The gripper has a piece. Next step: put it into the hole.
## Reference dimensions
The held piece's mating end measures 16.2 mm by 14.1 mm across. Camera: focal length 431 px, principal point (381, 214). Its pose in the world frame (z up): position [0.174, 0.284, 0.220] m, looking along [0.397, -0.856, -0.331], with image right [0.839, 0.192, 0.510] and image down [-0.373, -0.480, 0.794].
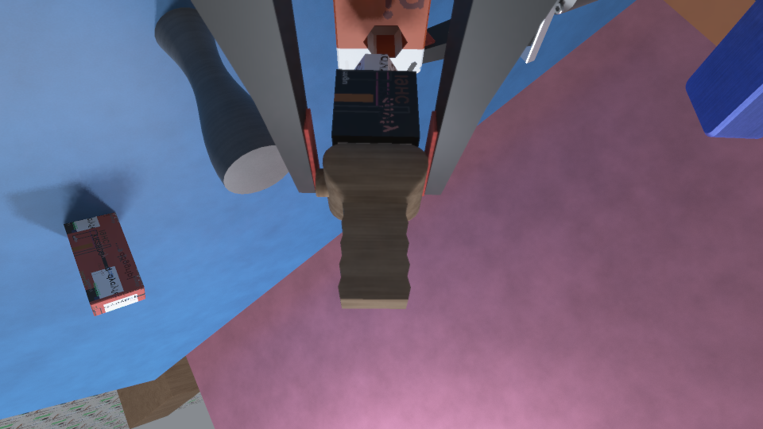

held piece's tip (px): (375, 68)
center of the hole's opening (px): (385, 42)
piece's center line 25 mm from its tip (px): (375, 120)
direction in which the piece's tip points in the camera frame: [0.00, -0.87, 0.50]
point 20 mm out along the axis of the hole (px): (386, 80)
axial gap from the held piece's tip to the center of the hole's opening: 12.6 mm
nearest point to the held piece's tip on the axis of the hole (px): (386, 65)
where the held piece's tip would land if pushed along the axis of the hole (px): (375, 45)
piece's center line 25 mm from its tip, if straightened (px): (376, 121)
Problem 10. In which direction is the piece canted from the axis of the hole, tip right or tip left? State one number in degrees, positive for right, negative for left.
1.1
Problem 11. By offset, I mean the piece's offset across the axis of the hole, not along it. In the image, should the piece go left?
No
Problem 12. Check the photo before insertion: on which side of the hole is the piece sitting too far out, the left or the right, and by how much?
The left, 3.9 mm
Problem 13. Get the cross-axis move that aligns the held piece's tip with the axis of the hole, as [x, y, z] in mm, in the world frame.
[3.0, 2.1, 1.7]
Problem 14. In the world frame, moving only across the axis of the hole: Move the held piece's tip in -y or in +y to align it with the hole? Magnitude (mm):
+y, 2.1 mm
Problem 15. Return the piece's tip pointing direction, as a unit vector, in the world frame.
[0.52, -0.01, -0.85]
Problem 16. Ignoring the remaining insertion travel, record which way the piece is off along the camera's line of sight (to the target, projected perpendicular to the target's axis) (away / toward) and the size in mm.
Away, 1.3 mm
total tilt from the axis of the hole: 1.3 degrees
